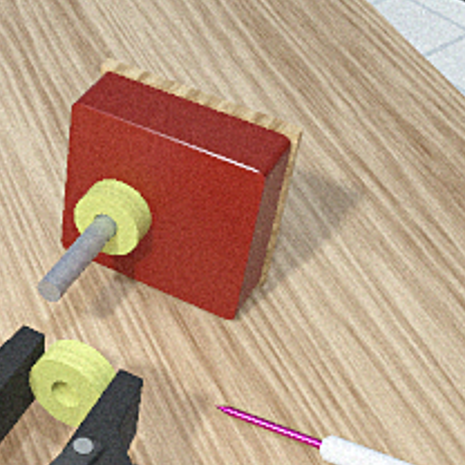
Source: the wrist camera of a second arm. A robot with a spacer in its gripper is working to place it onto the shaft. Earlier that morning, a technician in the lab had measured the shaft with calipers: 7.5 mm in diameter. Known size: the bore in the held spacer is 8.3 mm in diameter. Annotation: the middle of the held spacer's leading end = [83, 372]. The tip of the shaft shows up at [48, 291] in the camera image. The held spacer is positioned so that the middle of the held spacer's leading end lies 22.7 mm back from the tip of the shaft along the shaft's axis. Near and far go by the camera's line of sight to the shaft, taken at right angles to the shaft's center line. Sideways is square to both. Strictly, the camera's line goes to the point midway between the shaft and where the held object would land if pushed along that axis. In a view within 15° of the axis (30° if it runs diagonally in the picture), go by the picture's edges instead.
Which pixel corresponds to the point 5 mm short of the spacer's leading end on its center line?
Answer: [73, 384]
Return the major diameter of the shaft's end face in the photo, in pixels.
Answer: 27
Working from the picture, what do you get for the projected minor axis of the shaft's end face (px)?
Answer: 17
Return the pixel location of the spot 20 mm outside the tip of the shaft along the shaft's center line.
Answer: [10, 335]
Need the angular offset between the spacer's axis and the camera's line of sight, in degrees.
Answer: 52
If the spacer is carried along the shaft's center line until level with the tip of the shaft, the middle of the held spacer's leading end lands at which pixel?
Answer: [124, 319]
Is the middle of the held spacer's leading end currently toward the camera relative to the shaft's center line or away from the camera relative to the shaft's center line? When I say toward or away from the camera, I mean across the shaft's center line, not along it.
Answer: Toward
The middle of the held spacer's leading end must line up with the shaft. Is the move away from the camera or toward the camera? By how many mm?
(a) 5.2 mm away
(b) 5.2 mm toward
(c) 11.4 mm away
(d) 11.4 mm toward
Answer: c
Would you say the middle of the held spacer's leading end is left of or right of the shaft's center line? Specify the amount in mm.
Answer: 20.7 mm right
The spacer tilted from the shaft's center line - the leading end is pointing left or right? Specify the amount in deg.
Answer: 1° right
